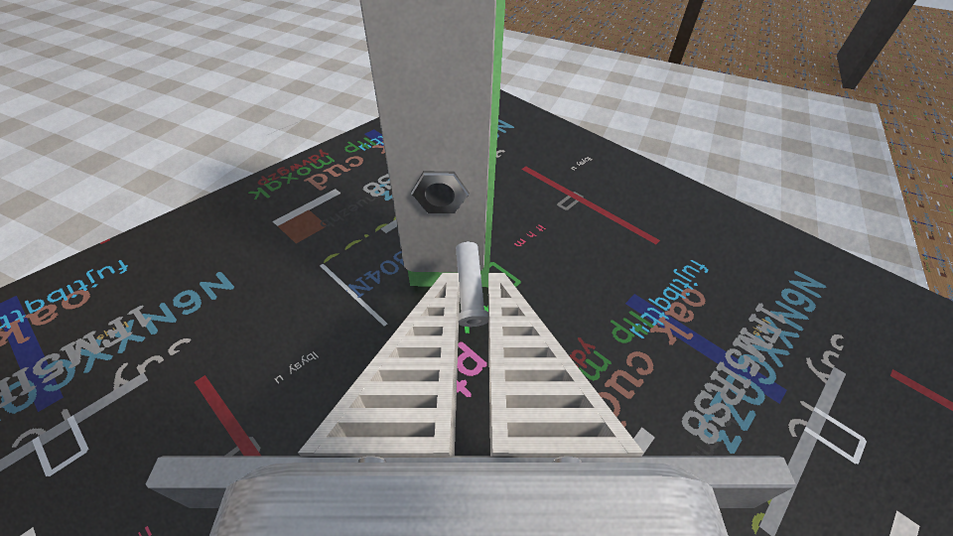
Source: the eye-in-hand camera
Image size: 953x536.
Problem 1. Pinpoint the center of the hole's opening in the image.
(439, 195)
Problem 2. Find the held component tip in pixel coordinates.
(466, 247)
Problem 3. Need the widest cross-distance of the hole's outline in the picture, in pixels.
30 px
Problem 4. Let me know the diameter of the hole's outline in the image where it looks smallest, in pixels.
23 px
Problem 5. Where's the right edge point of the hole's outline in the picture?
(454, 196)
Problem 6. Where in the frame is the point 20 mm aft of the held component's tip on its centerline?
(472, 307)
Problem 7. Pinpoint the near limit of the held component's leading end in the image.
(467, 241)
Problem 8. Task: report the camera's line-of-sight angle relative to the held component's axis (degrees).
61.0 deg
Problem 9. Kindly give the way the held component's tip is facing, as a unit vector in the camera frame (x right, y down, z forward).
[-0.09, -0.90, 0.42]
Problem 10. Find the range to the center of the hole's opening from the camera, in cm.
13.0 cm
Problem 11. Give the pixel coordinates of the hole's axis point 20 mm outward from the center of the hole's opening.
(435, 243)
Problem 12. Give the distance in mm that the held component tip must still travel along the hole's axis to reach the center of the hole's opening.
6.5 mm
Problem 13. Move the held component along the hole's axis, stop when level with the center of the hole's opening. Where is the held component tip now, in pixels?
(467, 233)
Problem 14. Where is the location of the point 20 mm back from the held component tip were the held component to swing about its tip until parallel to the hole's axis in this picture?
(465, 298)
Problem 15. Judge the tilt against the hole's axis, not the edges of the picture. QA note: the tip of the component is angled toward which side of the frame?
Left
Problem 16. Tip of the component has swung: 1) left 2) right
1
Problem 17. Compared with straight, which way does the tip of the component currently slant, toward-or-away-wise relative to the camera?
Toward the camera
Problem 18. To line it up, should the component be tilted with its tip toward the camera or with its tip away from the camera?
Tilt it 14.9° with its tip away from the camera.
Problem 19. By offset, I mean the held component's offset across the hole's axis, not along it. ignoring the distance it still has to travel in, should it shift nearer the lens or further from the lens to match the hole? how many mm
nearer the lens, 14.6 mm
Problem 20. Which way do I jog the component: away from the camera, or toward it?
toward
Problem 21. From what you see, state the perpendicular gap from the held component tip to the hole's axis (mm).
17.2 mm
